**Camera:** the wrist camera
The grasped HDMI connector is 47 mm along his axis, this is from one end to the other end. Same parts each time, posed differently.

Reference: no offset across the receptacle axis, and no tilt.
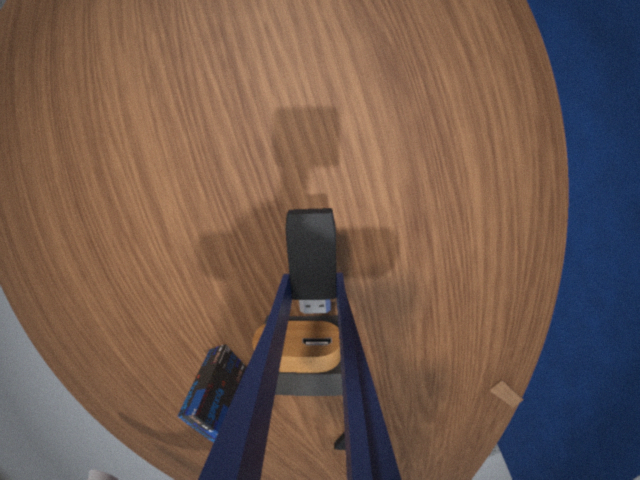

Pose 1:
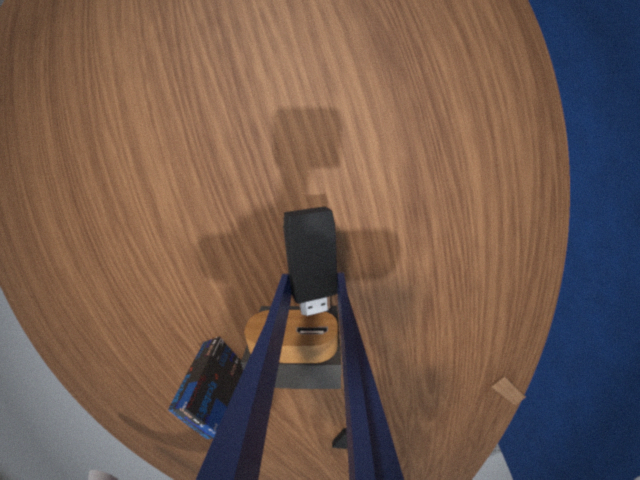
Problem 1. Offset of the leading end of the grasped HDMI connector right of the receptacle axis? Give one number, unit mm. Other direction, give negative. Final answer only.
2

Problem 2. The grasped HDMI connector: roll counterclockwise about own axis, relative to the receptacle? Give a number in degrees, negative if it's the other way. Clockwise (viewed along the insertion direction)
20

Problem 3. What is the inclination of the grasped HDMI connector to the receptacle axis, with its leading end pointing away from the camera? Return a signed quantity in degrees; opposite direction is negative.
0

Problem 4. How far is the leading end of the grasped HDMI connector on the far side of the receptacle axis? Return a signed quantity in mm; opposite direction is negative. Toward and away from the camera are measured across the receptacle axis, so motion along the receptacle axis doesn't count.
1

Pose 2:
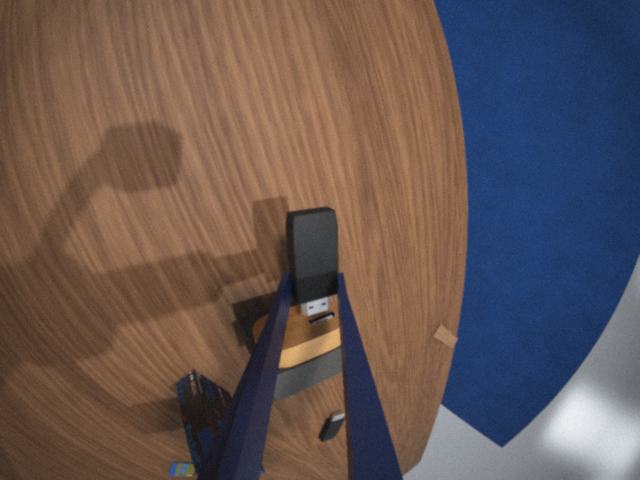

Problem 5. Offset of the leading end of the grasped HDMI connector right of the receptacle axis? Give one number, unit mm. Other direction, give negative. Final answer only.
-3

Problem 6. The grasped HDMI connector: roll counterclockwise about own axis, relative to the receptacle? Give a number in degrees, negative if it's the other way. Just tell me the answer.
-6

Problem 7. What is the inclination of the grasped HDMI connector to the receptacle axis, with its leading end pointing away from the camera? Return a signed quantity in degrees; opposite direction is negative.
0

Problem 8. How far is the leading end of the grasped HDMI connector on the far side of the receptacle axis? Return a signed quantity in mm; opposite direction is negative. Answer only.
-3

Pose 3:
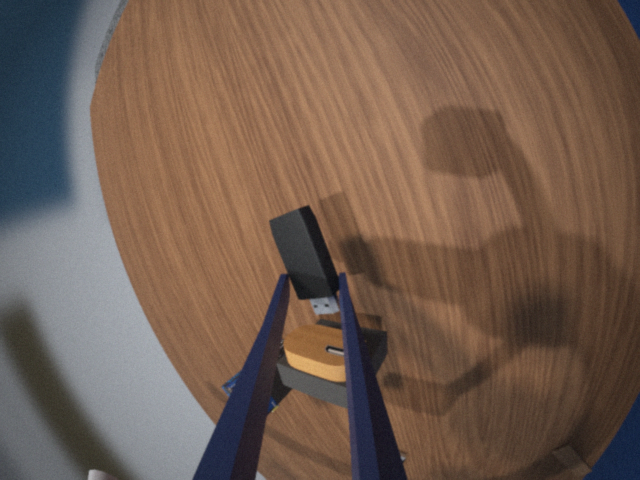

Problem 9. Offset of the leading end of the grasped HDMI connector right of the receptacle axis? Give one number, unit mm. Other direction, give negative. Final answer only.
-2

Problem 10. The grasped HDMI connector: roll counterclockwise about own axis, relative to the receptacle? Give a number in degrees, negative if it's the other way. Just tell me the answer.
0

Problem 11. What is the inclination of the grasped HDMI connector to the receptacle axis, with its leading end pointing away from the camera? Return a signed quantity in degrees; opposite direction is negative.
-9

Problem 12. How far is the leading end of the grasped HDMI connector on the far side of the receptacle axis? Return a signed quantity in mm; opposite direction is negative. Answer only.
-3

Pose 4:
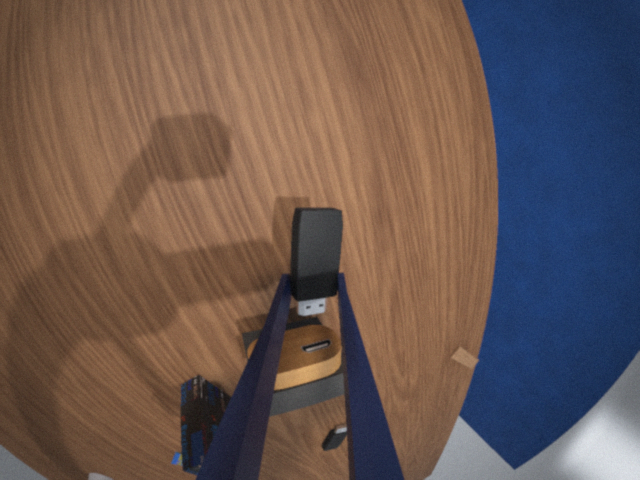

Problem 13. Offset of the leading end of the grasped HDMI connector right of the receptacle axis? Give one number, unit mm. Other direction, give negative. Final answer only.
-1

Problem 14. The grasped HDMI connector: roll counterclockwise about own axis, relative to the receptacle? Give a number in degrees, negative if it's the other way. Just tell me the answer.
3

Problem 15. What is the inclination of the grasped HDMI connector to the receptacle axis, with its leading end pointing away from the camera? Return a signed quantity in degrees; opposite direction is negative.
-5

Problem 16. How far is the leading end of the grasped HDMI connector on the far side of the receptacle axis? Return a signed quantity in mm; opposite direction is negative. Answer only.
3

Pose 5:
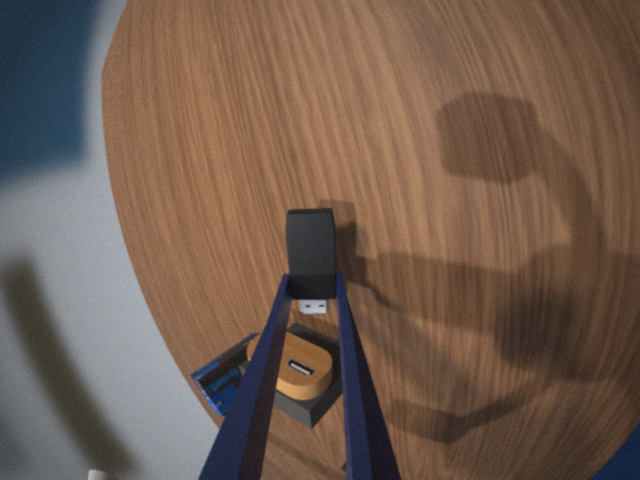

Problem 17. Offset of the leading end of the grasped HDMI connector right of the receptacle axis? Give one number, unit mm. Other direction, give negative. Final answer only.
9

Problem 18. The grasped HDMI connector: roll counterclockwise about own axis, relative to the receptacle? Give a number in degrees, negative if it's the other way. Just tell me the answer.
34

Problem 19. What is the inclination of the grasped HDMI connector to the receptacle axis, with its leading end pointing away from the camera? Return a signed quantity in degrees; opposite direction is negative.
0

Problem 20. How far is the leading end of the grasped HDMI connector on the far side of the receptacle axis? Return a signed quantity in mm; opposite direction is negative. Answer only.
13

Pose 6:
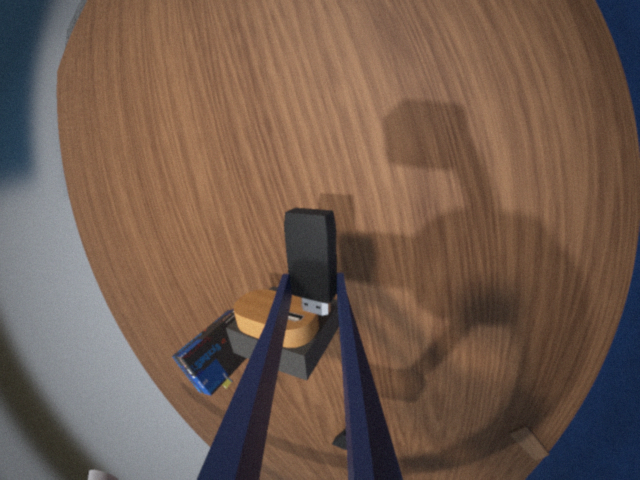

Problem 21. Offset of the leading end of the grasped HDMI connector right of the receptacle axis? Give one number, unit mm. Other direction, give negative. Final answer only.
13

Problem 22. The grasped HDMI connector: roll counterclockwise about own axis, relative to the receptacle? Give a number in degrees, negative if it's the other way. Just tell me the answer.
-2

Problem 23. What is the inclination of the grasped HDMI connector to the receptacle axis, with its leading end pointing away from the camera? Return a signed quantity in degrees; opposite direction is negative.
0

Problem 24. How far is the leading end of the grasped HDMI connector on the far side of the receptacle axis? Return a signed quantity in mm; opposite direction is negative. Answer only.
-7

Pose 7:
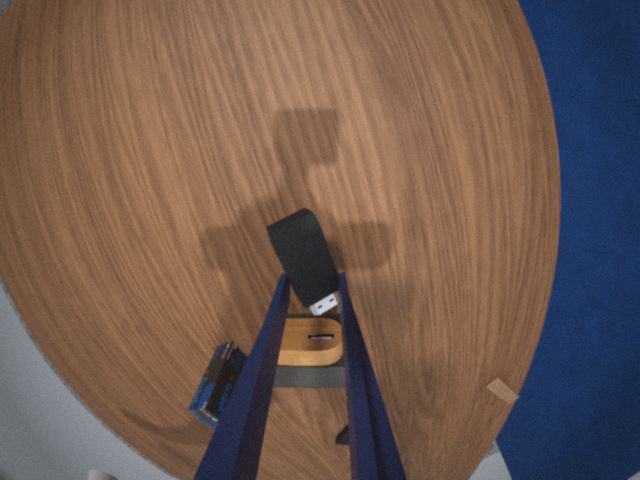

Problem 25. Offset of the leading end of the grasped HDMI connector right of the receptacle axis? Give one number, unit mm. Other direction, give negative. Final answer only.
3

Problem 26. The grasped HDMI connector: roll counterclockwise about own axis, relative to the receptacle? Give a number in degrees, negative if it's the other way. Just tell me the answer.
25

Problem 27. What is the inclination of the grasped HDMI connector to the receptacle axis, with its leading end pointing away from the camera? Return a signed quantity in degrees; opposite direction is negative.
8

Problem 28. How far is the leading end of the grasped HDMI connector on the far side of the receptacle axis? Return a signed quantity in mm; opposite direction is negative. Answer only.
-8
